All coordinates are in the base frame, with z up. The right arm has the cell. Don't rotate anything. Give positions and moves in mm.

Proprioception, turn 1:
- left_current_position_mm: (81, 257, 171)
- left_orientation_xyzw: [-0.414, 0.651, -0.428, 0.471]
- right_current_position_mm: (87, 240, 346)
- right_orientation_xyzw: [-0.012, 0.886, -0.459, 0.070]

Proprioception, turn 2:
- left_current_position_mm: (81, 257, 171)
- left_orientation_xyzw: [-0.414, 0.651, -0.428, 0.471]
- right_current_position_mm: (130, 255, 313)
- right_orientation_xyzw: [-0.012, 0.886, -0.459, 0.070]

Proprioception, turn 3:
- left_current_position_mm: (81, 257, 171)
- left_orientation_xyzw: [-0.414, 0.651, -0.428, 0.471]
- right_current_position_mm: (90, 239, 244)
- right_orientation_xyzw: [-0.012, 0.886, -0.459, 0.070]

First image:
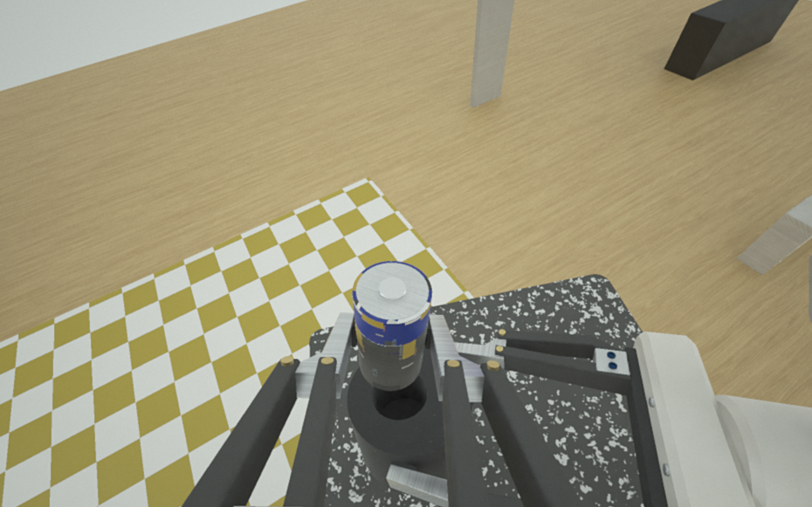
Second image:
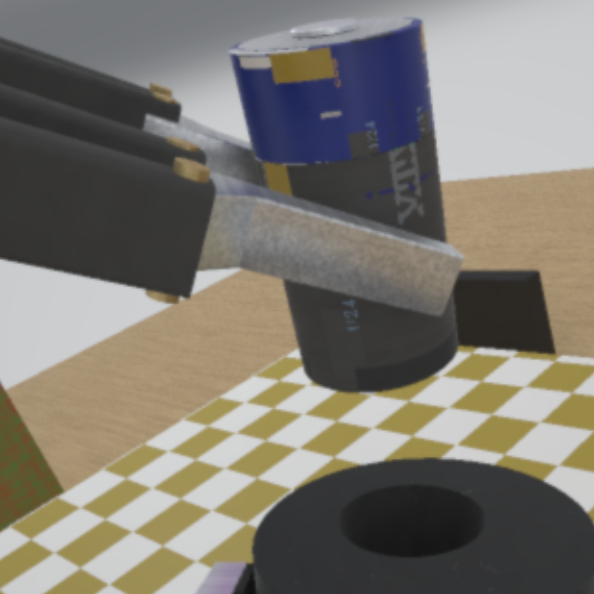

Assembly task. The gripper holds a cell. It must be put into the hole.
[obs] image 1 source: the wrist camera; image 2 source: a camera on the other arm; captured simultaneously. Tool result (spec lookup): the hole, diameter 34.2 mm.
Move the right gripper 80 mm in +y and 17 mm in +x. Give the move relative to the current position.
(17, 80, 0)
